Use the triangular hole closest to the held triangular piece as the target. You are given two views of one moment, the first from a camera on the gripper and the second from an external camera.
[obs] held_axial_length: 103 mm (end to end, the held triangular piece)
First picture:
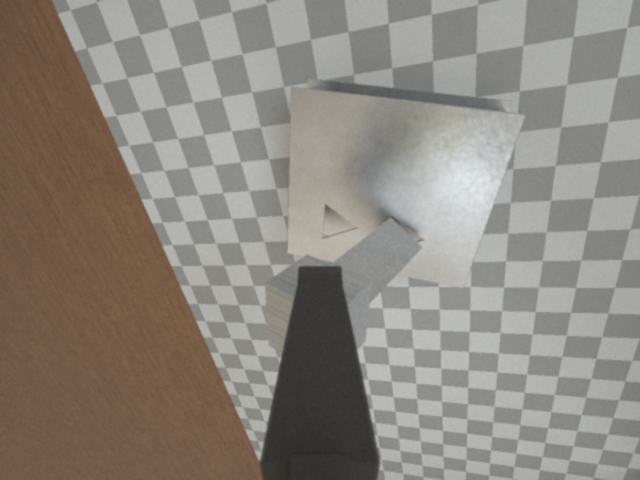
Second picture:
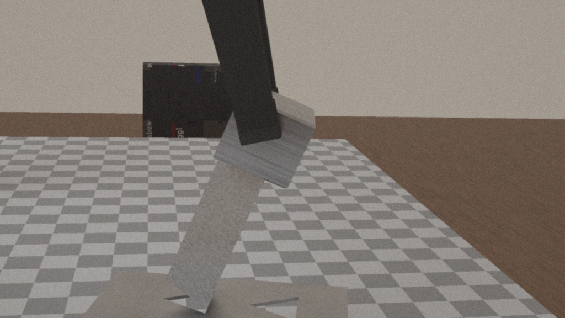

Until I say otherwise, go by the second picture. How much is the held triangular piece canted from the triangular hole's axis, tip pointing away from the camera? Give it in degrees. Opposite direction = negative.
6
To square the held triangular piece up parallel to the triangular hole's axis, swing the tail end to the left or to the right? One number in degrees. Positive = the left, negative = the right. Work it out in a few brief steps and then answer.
Tip at (194, 290)
50 mm back along its center line: (234, 203)
If it were straight, that would be at (196, 192)
The difference has a component of 37.9 px to the right
At about 2.12 px/mm, that's 37.9 / 2.12 = 17.9 mm
Its tail end leans asin(17.9 / 50) = 21° that way, so its tip points to the left
Final answer: 21
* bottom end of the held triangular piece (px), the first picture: (399, 239)
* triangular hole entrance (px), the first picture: (400, 235)
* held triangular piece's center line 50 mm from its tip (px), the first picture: (359, 276)
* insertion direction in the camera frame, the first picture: [0.24, -0.51, 0.83]
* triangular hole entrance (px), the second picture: (194, 300)
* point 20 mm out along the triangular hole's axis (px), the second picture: (195, 262)
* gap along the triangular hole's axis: 5.2 mm
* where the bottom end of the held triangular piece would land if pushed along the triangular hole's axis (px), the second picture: (194, 300)
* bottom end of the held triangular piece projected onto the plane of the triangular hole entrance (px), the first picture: (400, 235)
